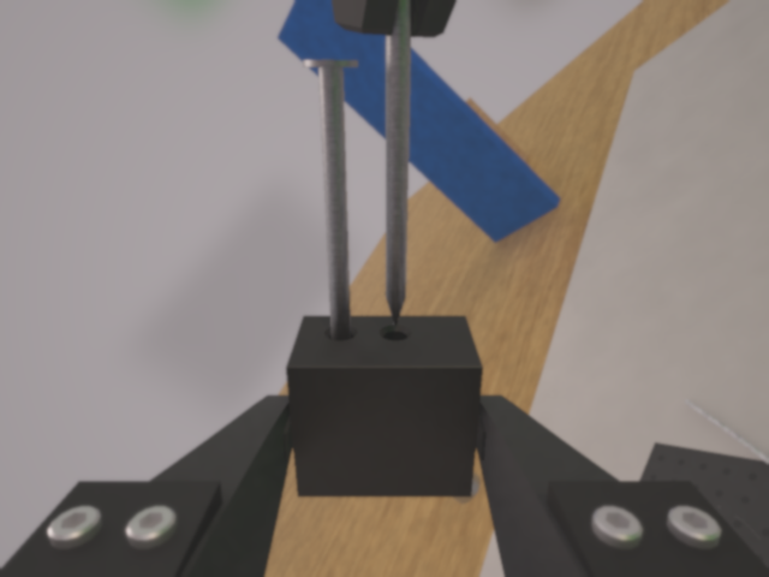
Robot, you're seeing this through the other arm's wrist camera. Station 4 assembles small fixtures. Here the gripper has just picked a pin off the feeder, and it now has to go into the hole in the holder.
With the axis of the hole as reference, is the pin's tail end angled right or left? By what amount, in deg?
0.0 degrees

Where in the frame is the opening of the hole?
[395, 332]

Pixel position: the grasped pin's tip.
[395, 324]

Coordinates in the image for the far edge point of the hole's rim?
[395, 327]

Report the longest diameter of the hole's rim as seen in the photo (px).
24 px

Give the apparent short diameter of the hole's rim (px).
11 px

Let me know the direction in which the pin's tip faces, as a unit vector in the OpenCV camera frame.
[0.00, 0.92, 0.40]

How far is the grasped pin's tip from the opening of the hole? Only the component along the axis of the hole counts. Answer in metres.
0.0019 m

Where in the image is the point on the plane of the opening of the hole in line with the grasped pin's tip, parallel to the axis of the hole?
[395, 332]

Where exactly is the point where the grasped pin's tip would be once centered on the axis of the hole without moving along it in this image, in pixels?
[395, 324]

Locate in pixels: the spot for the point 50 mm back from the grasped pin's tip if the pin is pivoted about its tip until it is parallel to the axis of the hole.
[398, 55]
